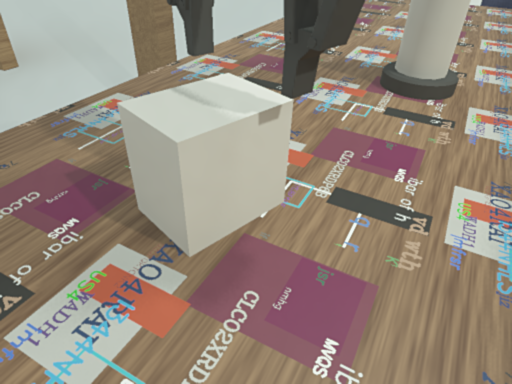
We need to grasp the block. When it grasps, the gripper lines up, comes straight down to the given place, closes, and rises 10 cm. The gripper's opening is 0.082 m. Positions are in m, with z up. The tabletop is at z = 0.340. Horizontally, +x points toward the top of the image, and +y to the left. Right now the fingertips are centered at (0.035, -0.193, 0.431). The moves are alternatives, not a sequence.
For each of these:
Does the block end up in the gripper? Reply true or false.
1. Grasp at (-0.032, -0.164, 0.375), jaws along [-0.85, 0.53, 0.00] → false
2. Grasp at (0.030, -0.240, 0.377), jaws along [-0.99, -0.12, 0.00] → false
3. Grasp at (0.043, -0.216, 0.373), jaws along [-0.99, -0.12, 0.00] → false
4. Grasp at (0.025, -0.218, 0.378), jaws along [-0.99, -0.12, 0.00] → false
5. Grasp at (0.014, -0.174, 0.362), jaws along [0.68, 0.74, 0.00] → true
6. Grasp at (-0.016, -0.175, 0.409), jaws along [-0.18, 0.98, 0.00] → false
